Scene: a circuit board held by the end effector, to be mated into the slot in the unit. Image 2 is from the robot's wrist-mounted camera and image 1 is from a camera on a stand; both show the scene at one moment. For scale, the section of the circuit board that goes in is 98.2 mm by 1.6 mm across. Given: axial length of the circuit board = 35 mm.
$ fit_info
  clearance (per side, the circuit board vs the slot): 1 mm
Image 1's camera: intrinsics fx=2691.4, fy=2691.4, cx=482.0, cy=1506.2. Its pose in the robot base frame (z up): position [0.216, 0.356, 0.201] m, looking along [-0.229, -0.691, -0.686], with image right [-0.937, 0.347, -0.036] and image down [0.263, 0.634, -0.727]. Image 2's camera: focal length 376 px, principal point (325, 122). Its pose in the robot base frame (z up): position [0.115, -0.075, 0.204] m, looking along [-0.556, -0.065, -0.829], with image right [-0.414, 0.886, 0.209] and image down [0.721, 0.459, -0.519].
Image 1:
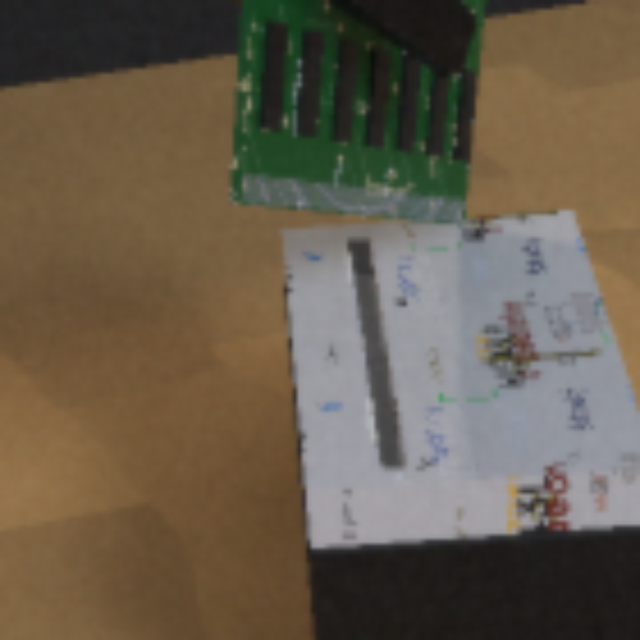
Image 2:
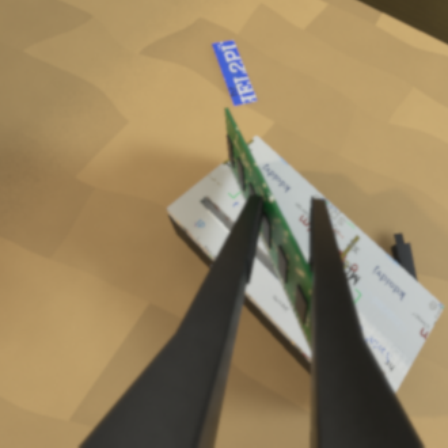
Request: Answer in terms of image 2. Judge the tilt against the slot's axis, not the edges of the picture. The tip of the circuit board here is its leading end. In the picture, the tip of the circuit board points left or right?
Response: right
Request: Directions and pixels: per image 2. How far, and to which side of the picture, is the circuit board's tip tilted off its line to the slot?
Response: 6.2° to the right
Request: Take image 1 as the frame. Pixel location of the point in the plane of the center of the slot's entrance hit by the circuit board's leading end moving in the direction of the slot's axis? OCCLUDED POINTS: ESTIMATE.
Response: (365, 321)
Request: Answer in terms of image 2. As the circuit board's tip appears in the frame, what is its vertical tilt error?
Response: Tip tilted down
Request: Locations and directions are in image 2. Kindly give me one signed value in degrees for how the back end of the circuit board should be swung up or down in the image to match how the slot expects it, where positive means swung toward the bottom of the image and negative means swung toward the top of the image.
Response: +18.2°
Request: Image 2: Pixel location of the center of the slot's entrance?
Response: (286, 281)
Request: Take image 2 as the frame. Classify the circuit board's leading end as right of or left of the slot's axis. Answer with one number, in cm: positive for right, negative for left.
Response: -0.81
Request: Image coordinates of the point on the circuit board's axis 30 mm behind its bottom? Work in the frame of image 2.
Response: (271, 207)
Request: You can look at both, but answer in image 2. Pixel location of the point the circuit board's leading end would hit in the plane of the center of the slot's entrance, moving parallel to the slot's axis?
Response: (267, 266)
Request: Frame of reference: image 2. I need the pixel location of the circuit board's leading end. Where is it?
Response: (271, 257)
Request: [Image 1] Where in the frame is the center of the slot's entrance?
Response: (374, 343)
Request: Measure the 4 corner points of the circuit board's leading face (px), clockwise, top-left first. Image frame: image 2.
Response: (231, 172), (235, 171), (332, 388), (328, 391)
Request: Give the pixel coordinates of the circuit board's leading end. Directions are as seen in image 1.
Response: (358, 215)
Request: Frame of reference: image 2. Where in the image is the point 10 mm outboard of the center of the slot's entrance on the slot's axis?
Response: (290, 277)
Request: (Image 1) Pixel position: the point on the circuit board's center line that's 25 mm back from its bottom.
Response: (372, 38)
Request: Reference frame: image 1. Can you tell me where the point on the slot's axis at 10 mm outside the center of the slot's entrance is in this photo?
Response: (370, 278)
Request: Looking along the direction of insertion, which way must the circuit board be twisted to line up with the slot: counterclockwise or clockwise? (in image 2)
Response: counterclockwise
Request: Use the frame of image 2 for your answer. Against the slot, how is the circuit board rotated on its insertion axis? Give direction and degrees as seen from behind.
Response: Clockwise 24.5°
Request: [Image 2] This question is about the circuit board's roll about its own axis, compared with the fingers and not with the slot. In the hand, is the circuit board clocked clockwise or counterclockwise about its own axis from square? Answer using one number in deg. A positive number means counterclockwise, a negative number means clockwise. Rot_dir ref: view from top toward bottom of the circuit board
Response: 27.5
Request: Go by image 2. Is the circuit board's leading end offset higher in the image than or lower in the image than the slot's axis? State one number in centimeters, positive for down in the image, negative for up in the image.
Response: -0.56
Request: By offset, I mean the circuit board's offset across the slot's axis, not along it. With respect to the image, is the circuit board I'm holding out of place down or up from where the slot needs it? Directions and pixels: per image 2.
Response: up
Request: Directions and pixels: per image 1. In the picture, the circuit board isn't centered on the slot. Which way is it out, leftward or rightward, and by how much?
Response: Leftward, 1.3 mm
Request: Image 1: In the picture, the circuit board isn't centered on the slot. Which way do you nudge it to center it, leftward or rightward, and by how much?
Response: Rightward, 1.3 mm
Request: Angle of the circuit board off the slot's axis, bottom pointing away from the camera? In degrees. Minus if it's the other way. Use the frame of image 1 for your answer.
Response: -17.1
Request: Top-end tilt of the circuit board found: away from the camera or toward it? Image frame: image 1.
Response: The top end is tilted 17.1° away from the camera.
